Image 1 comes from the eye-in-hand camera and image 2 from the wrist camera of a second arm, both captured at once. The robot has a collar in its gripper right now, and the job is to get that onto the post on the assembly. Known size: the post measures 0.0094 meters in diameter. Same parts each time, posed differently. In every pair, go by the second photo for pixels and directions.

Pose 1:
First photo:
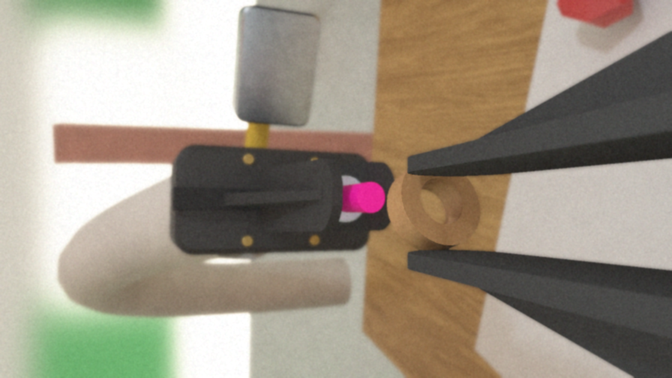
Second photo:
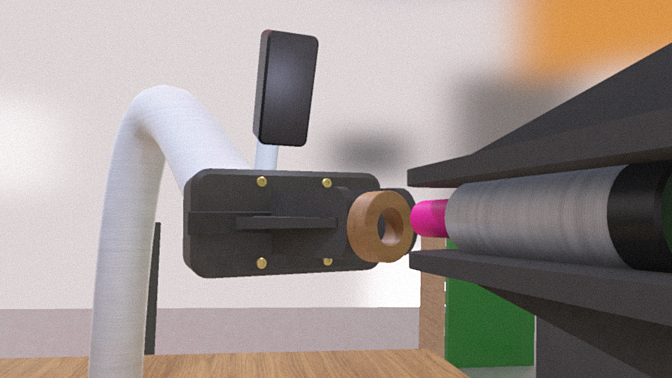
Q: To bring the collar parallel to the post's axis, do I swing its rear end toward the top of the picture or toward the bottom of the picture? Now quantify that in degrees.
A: 0°
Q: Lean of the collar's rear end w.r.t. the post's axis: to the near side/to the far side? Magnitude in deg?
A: Near side, 19°
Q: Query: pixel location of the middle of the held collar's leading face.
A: [390, 226]
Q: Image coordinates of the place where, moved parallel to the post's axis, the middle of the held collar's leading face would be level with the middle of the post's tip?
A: [440, 227]
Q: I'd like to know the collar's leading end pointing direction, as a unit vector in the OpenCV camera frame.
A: [0.66, -0.06, -0.75]

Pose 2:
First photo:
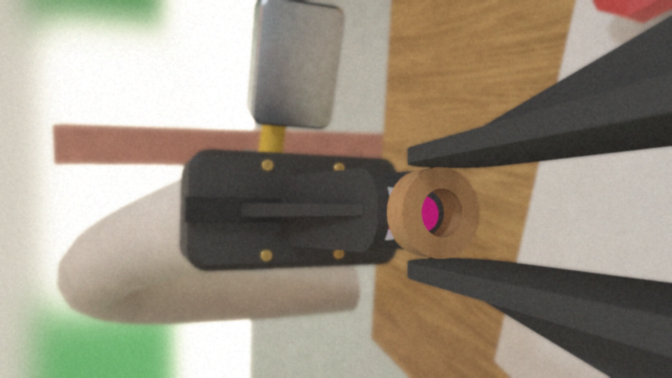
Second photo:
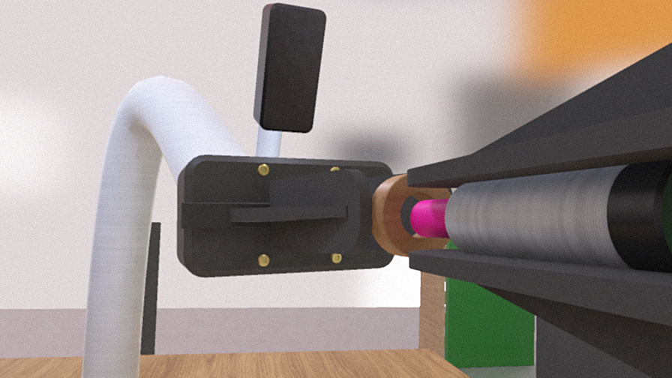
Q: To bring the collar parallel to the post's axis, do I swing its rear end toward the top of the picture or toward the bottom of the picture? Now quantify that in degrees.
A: 0°
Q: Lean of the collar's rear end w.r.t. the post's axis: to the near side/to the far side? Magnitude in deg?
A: 0°
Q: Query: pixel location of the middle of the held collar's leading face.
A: [420, 215]
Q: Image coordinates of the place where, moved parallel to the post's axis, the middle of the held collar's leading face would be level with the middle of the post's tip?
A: [425, 215]
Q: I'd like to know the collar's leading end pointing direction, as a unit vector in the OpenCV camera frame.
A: [0.37, -0.07, -0.92]
